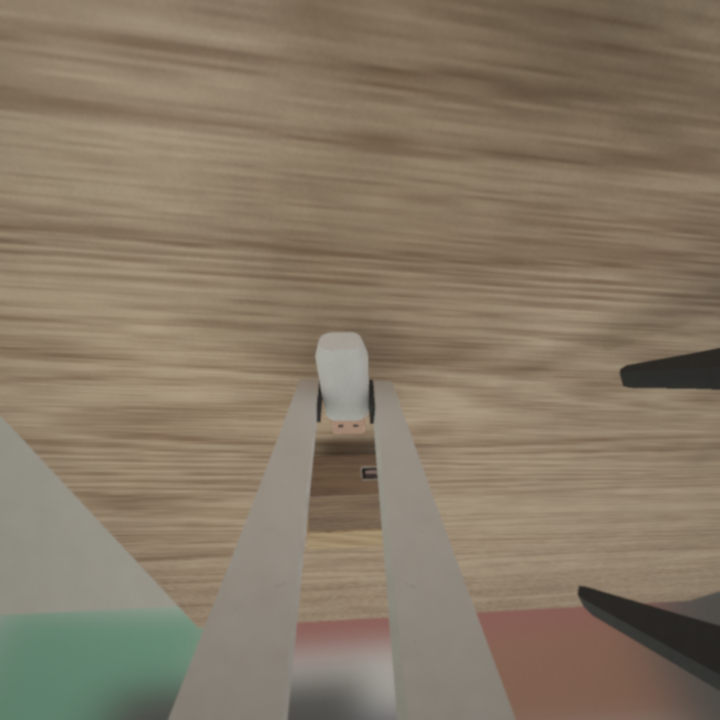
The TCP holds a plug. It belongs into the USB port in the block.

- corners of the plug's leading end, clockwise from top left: [332, 423], [365, 422], [365, 433], [332, 434]
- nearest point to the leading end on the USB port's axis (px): [386, 431]
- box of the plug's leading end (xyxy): [332, 422, 365, 434]

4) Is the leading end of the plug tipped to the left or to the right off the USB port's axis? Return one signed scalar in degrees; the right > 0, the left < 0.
6

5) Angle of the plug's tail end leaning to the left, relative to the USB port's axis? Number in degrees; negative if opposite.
6

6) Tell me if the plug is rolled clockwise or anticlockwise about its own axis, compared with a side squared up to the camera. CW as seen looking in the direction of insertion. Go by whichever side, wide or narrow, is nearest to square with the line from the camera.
clockwise
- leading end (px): [349, 428]

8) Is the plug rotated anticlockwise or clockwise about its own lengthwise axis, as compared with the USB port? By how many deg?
clockwise, 3°

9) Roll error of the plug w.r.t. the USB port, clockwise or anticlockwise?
clockwise
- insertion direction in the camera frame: [-0.07, 0.66, 0.75]

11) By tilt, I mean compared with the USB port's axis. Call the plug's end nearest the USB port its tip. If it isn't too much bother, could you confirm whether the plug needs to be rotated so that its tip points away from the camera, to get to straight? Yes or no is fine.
No
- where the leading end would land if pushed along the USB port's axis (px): [345, 470]
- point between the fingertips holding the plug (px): [345, 386]
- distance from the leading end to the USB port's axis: 13.7 mm
